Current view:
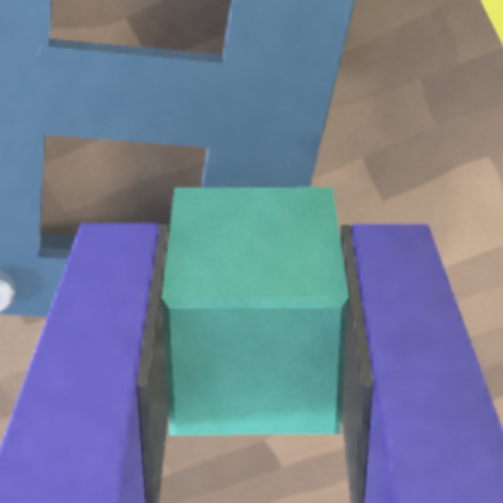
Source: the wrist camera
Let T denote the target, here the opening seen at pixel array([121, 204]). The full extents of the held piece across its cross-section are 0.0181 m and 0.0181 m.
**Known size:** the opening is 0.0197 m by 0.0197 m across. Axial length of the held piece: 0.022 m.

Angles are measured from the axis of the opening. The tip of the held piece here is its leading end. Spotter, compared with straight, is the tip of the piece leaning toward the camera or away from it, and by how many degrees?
Away from the camera, 7°
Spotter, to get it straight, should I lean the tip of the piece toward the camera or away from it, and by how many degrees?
Toward the camera, 7°
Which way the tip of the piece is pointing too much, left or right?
It points too much to the right.
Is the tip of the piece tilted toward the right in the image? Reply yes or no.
yes
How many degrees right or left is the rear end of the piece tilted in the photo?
4° left.
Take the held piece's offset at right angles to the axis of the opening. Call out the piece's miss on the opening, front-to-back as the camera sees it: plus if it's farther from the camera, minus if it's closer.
+0.6 mm
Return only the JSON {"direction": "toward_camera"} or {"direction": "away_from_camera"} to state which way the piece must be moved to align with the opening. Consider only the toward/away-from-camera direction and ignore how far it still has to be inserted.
{"direction": "toward_camera"}
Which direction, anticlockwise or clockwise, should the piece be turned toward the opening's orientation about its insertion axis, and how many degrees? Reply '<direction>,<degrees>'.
clockwise,9
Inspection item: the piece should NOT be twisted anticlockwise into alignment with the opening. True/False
True
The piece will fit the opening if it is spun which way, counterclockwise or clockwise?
clockwise
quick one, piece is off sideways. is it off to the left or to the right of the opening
to the right
